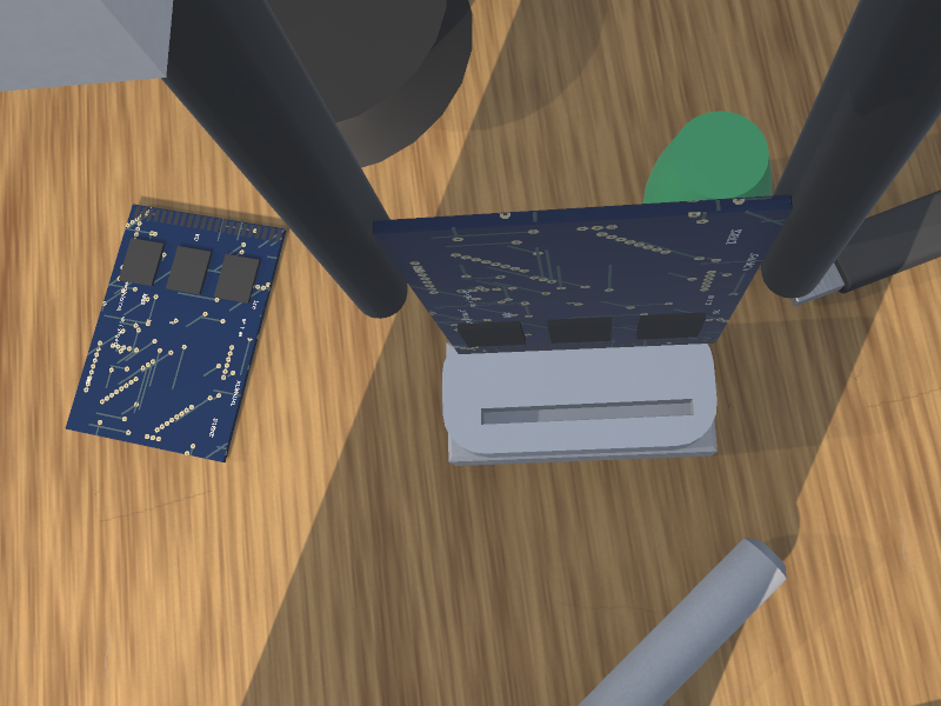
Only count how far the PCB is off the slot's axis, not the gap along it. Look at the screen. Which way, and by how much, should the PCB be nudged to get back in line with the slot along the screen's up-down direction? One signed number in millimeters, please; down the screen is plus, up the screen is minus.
+5.3 mm
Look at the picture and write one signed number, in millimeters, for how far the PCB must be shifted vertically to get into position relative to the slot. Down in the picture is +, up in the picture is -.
+5.3 mm
